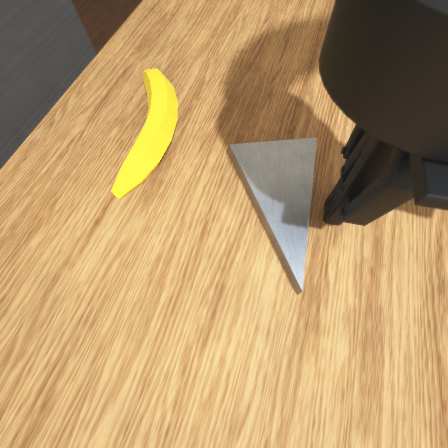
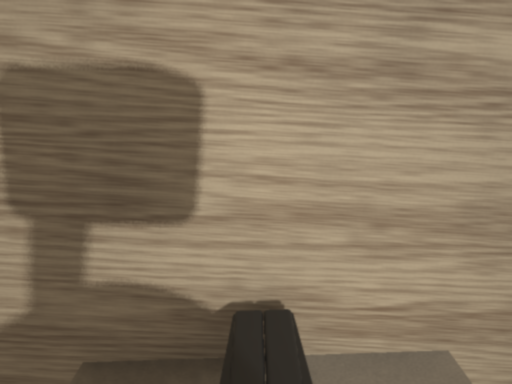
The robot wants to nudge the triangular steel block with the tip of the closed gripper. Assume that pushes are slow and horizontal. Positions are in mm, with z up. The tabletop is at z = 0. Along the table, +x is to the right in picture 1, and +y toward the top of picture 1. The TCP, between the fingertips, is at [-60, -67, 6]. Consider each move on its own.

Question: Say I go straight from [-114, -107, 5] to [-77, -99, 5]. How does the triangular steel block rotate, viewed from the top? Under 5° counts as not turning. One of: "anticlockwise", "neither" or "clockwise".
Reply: anticlockwise

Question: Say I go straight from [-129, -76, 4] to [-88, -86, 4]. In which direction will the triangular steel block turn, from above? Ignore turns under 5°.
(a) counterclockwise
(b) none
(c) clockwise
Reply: a

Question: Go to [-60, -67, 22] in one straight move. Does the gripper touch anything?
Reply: No.
